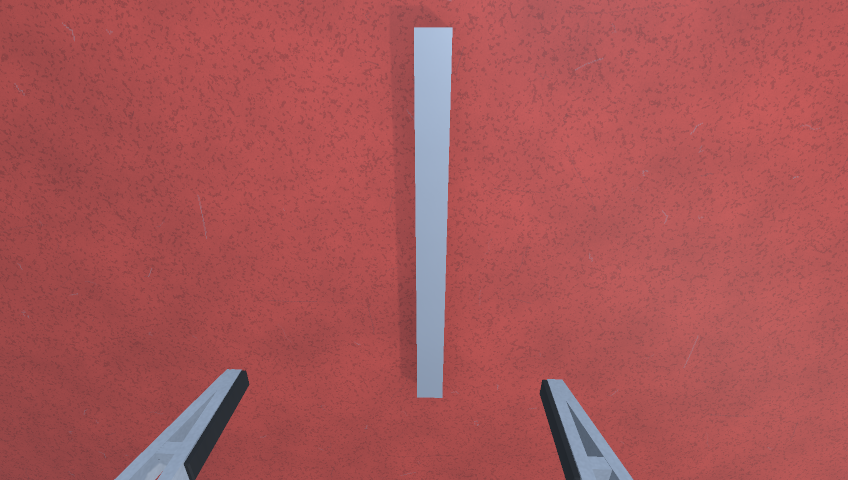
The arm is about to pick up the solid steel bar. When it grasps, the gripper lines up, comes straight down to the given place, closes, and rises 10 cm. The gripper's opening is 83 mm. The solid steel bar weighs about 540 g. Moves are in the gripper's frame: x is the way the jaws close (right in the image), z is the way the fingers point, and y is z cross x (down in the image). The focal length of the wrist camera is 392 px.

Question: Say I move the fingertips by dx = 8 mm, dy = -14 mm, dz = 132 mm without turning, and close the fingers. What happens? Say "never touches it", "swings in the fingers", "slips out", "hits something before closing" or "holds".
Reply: never touches it

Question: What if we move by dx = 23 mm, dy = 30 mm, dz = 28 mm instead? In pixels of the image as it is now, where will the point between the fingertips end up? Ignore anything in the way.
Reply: [461, 388]

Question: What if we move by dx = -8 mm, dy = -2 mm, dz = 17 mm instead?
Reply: [374, 335]

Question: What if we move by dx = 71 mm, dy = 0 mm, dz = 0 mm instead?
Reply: [646, 389]

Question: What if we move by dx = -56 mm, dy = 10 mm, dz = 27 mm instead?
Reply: [246, 339]
